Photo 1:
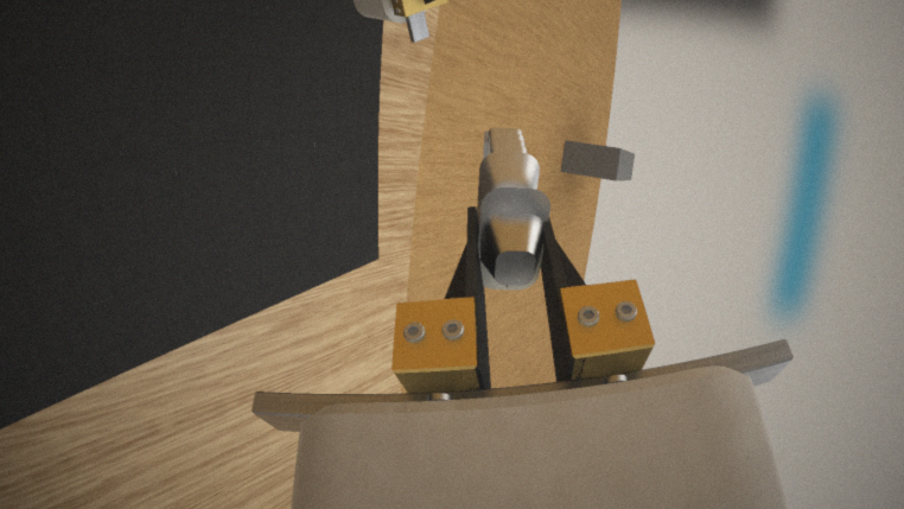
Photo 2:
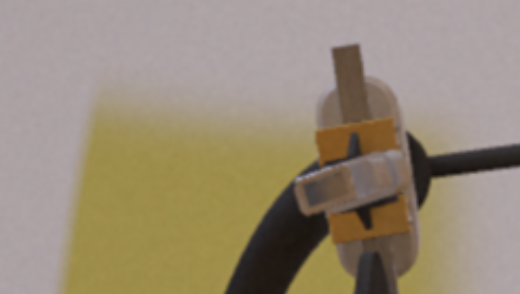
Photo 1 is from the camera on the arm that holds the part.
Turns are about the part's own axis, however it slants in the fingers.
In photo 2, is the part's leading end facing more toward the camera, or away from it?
toward

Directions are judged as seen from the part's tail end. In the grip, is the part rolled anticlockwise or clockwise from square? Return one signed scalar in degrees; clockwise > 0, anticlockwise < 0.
9
